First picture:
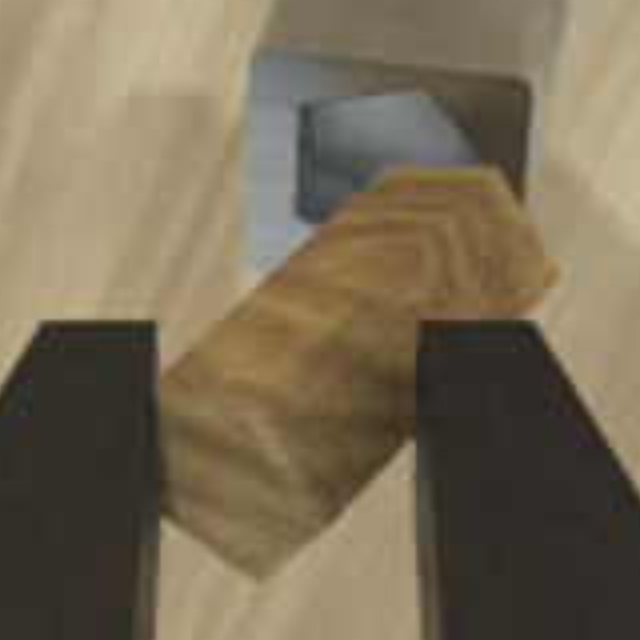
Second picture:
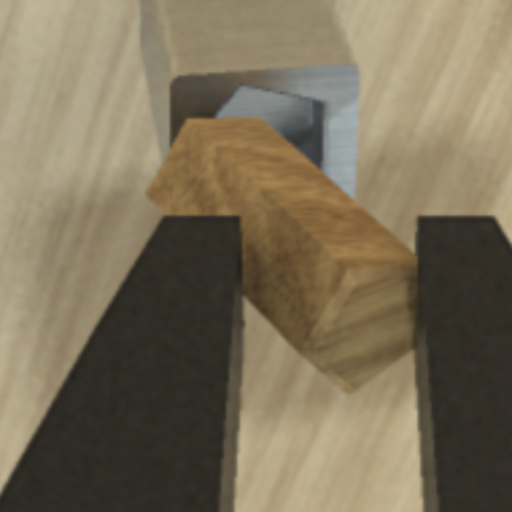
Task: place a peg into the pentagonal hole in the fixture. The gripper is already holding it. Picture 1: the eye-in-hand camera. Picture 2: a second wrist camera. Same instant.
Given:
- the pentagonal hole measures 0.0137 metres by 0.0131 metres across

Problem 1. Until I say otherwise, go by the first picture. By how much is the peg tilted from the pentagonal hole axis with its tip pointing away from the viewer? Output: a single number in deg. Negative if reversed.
-5

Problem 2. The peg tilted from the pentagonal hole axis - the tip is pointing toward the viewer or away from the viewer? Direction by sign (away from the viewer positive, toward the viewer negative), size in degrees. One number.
-5

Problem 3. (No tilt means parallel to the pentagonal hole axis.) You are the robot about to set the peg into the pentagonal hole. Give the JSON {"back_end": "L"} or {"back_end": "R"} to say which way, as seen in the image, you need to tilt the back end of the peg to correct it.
{"back_end": "R"}
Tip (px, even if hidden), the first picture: (469, 237)
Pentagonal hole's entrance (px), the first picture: (384, 177)
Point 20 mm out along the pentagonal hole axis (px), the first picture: (332, 363)
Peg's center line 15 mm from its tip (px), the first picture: (346, 361)
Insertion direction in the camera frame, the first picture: [0.18, -0.51, 0.84]
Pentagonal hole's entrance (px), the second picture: (264, 146)
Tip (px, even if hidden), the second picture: (206, 167)
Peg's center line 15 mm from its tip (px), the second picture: (289, 247)
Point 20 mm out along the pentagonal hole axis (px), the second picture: (298, 271)
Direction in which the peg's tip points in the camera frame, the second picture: [-0.53, -0.43, 0.73]
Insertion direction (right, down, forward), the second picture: [-0.18, -0.51, 0.84]
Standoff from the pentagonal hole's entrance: 4 mm
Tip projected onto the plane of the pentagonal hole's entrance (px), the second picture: (201, 143)
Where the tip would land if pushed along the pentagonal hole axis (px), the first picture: (477, 202)

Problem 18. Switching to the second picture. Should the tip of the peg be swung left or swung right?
It should be swung right.

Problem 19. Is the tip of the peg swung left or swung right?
It's swung left.

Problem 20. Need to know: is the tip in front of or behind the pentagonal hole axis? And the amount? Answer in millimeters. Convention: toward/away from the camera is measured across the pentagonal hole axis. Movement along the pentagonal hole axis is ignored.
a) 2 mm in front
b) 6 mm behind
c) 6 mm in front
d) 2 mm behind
a

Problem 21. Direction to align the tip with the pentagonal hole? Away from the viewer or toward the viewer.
Away
